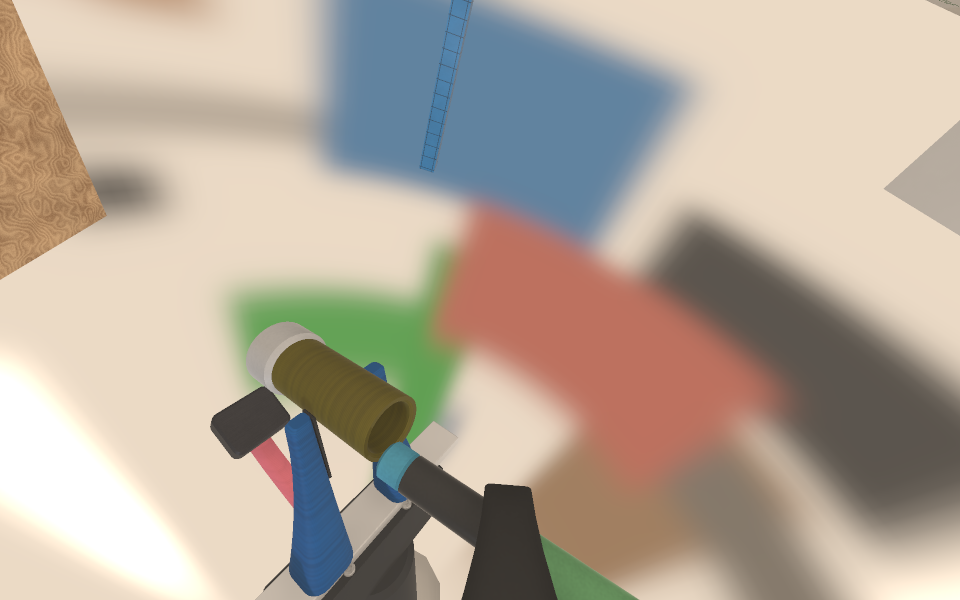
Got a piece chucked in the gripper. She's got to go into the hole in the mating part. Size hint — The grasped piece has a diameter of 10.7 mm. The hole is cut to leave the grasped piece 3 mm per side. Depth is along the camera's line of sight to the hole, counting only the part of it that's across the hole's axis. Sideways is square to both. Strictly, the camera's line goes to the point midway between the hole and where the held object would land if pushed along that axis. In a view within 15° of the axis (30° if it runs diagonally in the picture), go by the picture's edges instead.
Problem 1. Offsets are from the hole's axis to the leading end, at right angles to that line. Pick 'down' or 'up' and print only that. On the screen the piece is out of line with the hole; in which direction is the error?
down
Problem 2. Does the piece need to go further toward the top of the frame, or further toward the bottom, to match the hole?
Further toward the top
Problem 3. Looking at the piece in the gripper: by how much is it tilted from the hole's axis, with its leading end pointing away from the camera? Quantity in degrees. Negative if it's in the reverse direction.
-7.6
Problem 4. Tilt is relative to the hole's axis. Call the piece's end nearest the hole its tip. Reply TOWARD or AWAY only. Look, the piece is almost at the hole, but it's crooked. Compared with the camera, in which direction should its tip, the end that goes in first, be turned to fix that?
AWAY
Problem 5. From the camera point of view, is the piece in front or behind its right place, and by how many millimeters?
In front, 0.9 mm
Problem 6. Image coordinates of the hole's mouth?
(392, 428)
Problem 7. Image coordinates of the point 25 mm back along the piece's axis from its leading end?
(461, 508)
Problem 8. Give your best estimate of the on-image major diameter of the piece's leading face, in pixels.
34
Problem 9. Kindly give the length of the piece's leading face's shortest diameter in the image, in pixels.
11
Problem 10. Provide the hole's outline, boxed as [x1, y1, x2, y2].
[369, 402, 411, 455]
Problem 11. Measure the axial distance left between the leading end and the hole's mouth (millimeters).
4.7
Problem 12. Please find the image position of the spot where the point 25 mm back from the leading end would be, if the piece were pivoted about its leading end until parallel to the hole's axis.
(457, 509)
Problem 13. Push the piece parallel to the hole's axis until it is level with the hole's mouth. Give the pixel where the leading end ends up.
(375, 449)
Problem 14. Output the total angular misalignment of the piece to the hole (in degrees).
7.7
